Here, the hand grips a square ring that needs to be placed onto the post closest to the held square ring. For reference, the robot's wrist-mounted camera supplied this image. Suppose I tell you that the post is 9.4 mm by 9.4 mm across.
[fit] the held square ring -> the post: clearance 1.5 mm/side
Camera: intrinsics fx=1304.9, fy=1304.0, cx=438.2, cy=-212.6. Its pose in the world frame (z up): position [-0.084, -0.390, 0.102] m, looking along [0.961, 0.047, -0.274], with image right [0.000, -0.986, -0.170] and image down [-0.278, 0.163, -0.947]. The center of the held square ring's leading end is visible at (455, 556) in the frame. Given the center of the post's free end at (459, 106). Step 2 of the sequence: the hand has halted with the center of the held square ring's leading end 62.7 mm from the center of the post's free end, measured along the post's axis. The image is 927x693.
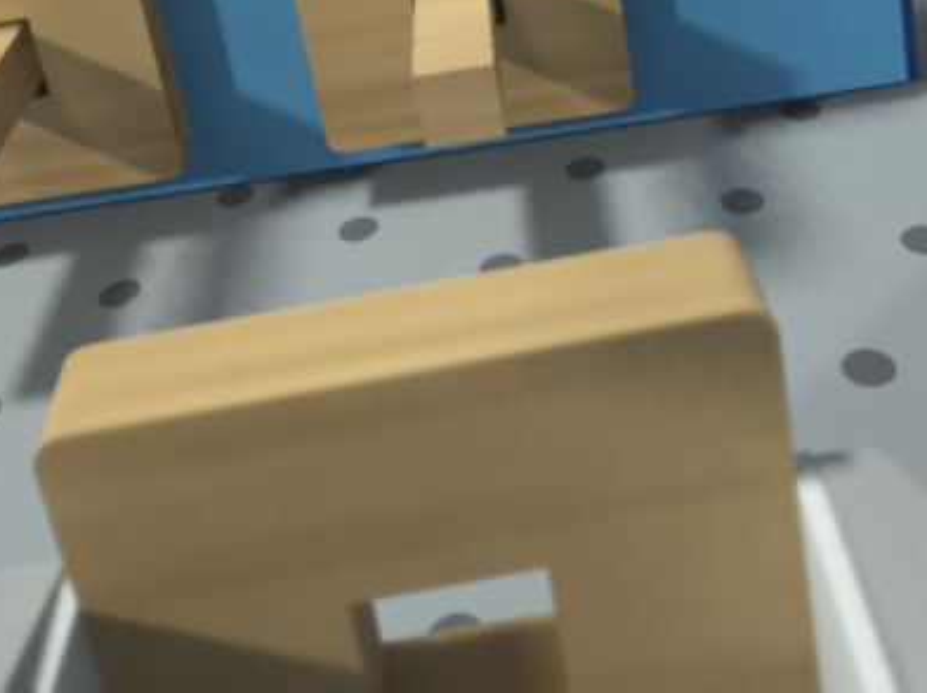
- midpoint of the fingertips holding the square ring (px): (458, 605)
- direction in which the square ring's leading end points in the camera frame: [-0.06, -0.27, 0.96]

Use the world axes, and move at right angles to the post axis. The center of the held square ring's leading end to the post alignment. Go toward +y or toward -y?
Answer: -y
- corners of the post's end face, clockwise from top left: (412, 76), (493, 64), (506, 136), (426, 148)

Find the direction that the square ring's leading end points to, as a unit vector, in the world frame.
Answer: [1.00, 0.06, 0.00]

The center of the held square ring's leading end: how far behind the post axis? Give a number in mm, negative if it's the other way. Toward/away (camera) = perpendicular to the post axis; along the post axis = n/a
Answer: -2

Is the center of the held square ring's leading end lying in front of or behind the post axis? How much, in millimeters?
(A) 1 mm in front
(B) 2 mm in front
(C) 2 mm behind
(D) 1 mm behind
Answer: B
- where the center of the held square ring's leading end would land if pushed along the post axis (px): (448, 94)

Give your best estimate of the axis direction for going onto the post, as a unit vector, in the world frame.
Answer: [1.00, 0.00, 0.00]
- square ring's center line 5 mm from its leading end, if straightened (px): (456, 622)

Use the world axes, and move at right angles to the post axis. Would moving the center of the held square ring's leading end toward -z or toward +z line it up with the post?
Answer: -z

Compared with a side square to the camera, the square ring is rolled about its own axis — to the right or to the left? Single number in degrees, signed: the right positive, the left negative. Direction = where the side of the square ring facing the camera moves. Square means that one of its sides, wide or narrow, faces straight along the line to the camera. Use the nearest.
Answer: -5.8

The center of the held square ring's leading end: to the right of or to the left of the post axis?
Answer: left

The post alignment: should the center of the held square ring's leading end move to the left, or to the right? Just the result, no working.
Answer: right

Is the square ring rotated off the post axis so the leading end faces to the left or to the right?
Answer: left

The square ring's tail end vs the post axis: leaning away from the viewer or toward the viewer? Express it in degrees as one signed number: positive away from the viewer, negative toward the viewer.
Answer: -0.2
